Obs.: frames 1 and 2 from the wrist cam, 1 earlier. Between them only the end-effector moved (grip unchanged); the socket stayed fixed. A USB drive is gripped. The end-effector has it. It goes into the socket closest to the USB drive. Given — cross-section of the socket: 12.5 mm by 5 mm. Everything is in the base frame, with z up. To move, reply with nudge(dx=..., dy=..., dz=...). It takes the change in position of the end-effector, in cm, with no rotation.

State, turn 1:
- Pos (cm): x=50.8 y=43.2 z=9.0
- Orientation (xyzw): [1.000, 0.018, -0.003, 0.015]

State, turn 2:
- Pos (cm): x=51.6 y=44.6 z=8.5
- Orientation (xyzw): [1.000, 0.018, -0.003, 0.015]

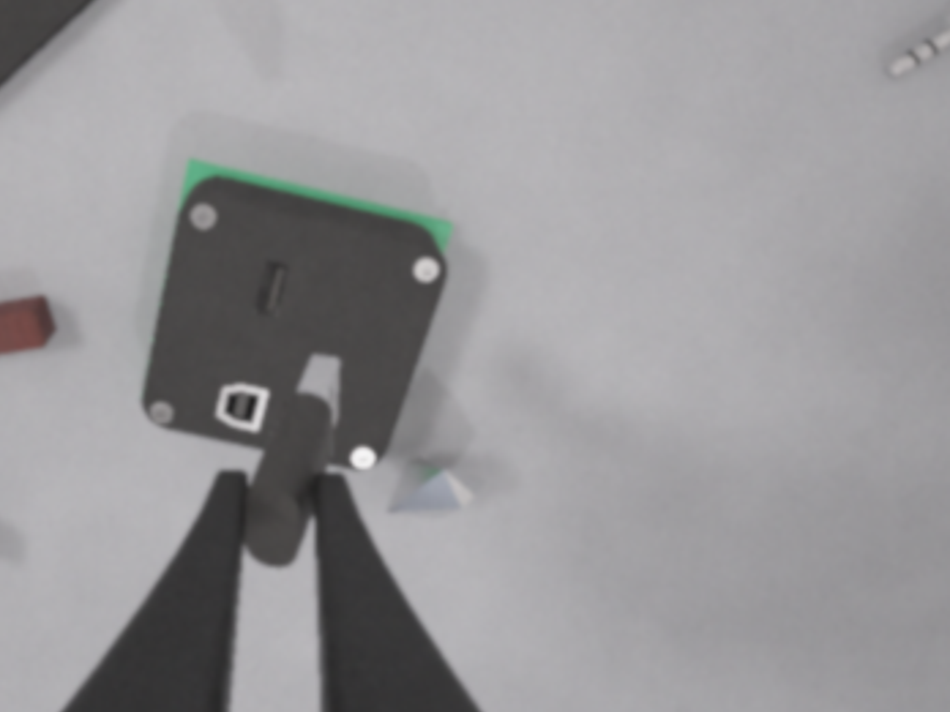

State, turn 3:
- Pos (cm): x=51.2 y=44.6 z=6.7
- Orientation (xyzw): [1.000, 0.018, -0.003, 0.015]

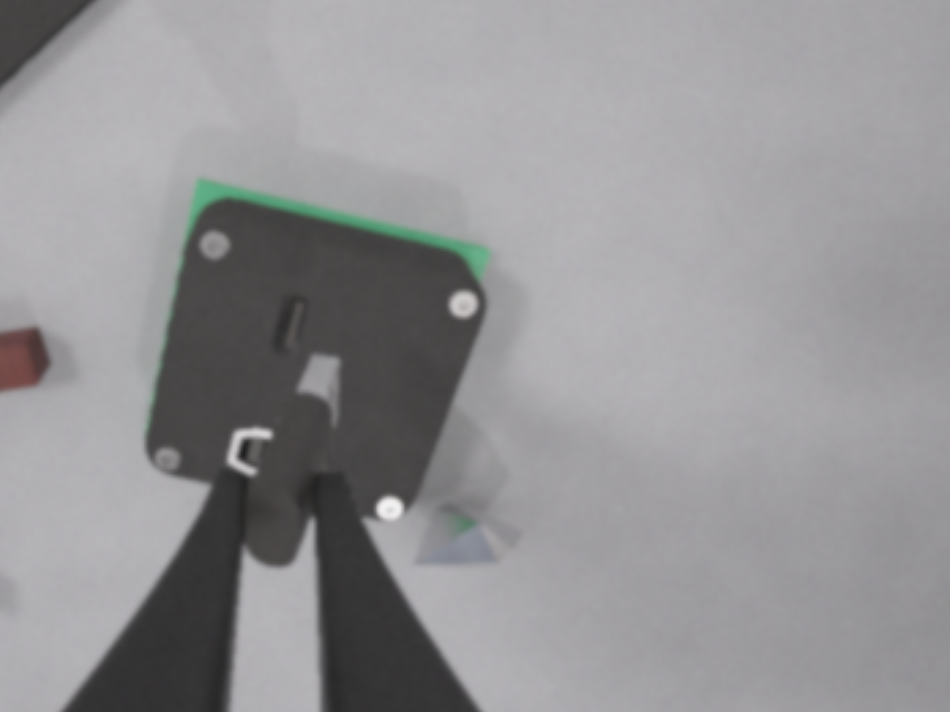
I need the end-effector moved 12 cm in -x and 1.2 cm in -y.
nudge(dx=-12.0, dy=-1.2, dz=0.0)
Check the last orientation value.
[1.000, 0.018, -0.003, 0.015]
